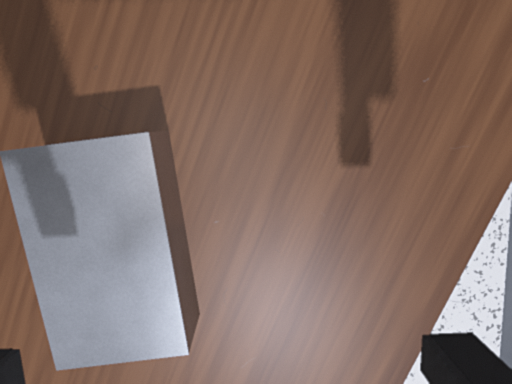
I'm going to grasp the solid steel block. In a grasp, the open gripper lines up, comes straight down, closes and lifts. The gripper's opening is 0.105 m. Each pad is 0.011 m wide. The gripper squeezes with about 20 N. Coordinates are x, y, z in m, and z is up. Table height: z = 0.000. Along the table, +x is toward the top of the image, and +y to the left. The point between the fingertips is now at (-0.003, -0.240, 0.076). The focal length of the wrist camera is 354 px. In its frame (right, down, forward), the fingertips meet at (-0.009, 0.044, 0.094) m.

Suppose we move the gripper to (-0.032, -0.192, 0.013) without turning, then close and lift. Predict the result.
It swings in the fingers, since they grip too far from its center of mass.

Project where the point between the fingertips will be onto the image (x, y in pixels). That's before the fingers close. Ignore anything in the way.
(129, 325)

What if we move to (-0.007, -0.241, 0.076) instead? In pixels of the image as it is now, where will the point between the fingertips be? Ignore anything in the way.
(227, 374)

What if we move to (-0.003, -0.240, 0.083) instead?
(220, 376)

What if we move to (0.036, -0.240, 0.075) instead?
(220, 216)

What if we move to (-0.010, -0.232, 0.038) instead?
(210, 309)

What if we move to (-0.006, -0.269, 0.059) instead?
(318, 331)
